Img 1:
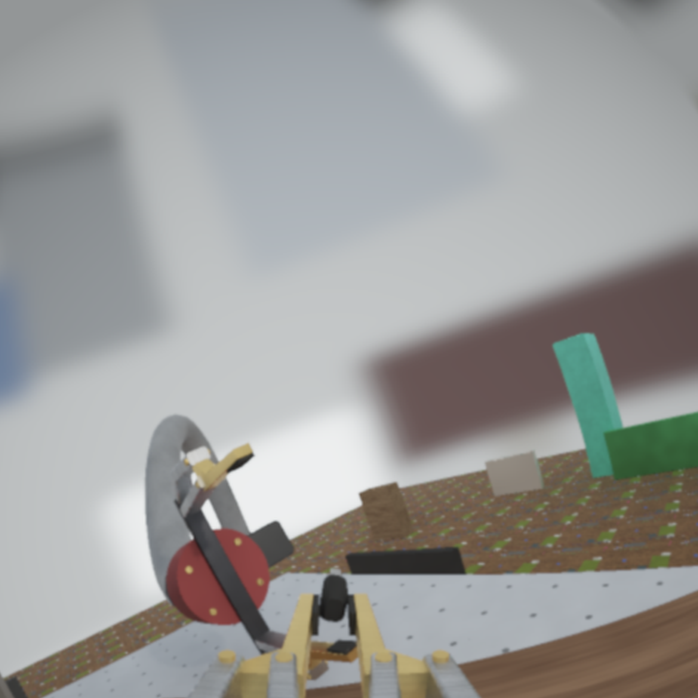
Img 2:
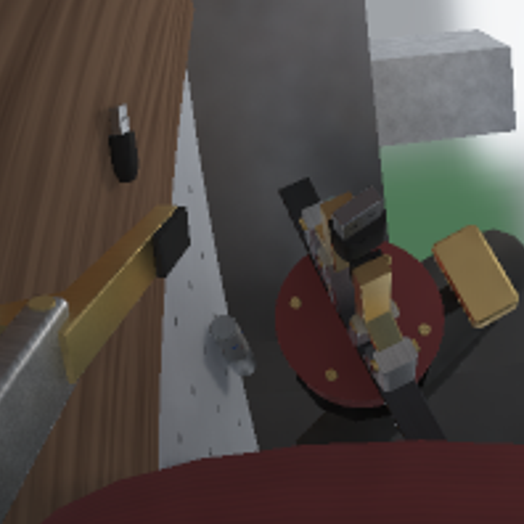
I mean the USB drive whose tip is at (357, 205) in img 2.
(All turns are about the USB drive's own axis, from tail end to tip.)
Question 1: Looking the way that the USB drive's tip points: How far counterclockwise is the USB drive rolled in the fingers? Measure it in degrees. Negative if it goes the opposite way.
-9.9
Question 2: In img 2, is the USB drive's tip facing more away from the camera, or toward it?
Toward
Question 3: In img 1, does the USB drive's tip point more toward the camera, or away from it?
Away
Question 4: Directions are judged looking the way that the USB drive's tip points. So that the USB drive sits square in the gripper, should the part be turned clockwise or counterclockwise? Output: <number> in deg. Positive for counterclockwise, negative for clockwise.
9.9
